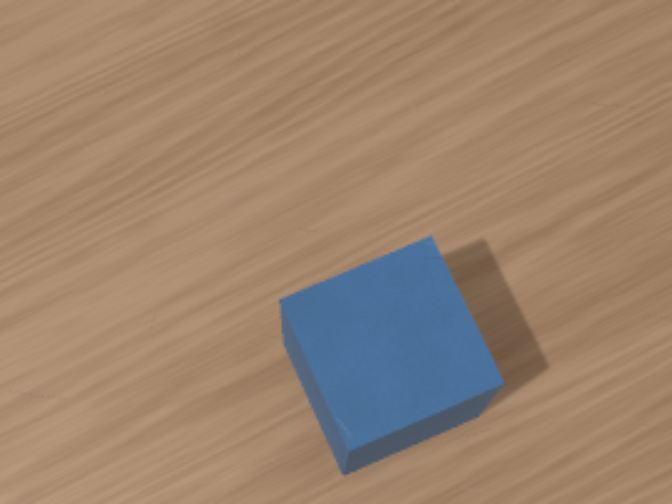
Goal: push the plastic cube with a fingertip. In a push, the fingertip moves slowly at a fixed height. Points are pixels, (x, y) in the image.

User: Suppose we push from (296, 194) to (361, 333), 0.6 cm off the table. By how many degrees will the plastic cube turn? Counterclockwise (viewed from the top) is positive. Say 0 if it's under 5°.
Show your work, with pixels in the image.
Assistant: In the image, it goes mostly down.
The center of mass is at (385, 361). Projected to the push's height, it's at (381, 375).
The push's line passes through the center of mass.
Pushing down, through the center of mass, slides it with almost no turn.
Answer: 0
